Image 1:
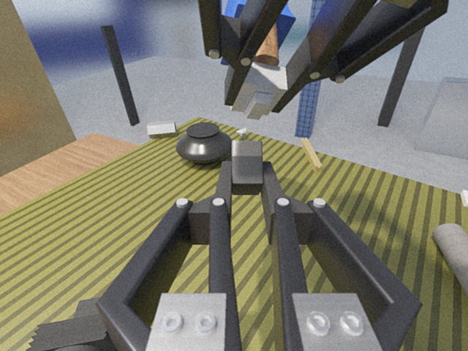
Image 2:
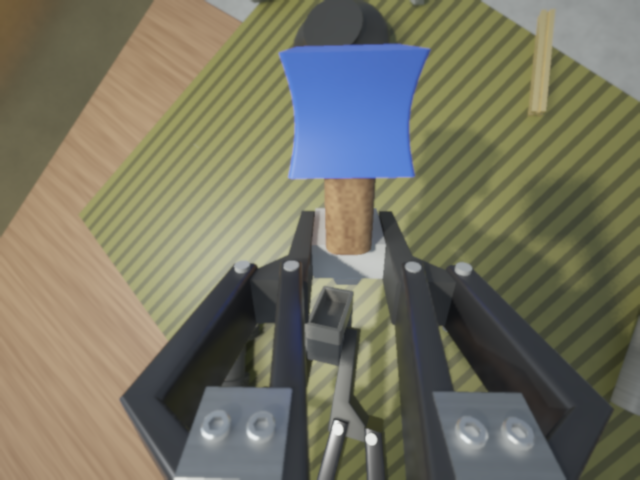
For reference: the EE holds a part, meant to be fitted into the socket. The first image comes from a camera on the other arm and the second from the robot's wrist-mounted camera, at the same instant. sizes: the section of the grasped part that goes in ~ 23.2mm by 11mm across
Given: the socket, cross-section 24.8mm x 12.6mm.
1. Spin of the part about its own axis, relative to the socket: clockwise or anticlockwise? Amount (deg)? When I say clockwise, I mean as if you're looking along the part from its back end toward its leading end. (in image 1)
Anticlockwise, 15°
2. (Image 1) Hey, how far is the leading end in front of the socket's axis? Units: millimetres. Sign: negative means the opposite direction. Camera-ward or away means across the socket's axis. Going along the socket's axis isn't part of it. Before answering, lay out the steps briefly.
Image 1: leading end at x=257, y=111, socket at x=246, y=150
Image 2: leading end at x=346, y=271, socket at x=331, y=306
Let g be the gap along the axis, d the offset away from image 1's camera, and s the offset to the right in image 1
s ≈ 7.4 mm
In image 1 it looks 23.8 mm out along the axis: 0.93 g - 0.38 d + 0.01 s = 23.8
In image 2 it looks 15.1 mm out along the axis: 0.73 g + 0.64 d - 0.23 s = 15.1
Solving: g = 24.7 mm, d = -1.9 mm
Answer: +1.9
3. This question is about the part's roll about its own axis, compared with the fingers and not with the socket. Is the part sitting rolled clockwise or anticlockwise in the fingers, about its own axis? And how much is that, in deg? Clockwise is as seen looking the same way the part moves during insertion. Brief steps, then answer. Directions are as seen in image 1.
Across its leading end, its midline runs from x=250, y=110 to x=264, y=112
Square in the fingers, that would run from x=250, y=110 to x=264, y=112
So it's rolled about 0°
Answer: 0°
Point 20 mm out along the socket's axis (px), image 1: x=245, y=120
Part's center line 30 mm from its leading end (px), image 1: x=255, y=71
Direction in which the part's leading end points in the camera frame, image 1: [0.02, 0.96, -0.29]
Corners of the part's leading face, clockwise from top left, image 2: x=336, y=259, x=355, y=259, x=357, y=284, x=336, y=284
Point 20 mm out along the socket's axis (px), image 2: x=331, y=273
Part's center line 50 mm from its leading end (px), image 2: x=348, y=158
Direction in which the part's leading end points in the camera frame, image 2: [0.02, 0.86, 0.52]
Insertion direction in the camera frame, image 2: [0.01, 0.85, 0.52]
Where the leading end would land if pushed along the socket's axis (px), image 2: x=344, y=313
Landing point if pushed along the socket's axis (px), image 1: x=258, y=149
